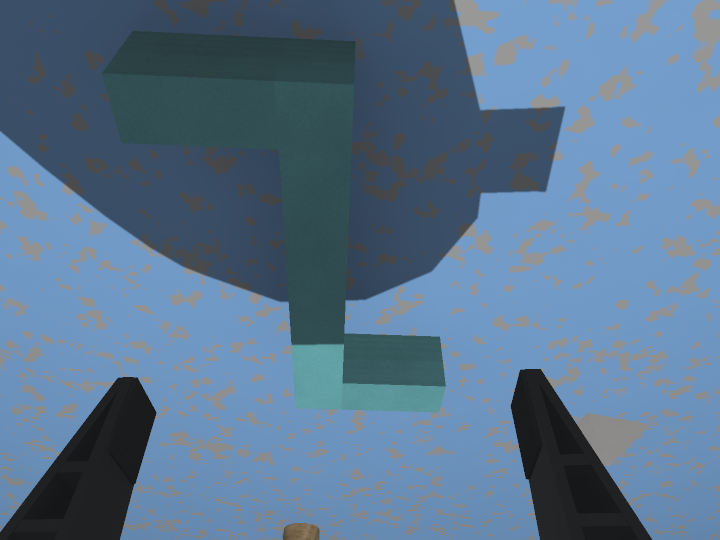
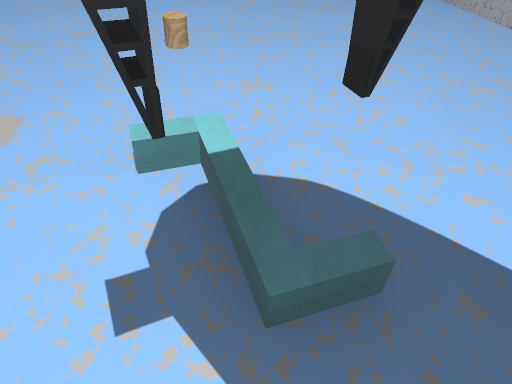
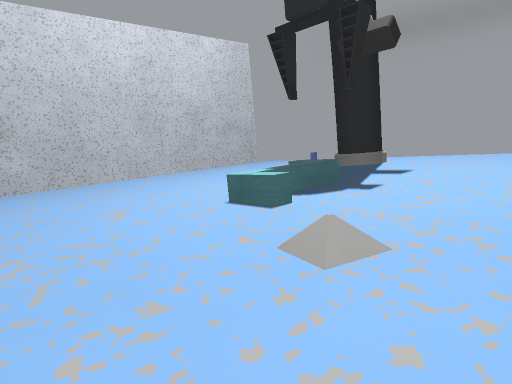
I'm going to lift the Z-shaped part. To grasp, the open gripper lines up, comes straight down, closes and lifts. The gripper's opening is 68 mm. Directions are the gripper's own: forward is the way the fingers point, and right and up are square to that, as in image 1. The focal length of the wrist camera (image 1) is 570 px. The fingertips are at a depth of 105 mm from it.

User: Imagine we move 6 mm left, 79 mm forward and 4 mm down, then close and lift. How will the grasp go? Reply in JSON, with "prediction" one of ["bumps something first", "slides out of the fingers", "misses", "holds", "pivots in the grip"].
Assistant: {"prediction": "holds"}

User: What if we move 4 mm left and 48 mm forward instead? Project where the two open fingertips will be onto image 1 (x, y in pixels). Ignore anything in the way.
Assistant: (183, 229) and (460, 221)

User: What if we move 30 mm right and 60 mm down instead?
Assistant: (332, 523) and (598, 520)

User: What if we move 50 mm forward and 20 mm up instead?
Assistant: (181, 157) and (485, 147)

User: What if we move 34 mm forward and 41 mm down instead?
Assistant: (225, 371) and (469, 366)

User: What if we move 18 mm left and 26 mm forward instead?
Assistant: (98, 295) and (407, 287)

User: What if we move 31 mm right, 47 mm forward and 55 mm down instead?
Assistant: (341, 361) and (563, 356)

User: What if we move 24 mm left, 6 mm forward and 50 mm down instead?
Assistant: (122, 486) and (387, 482)
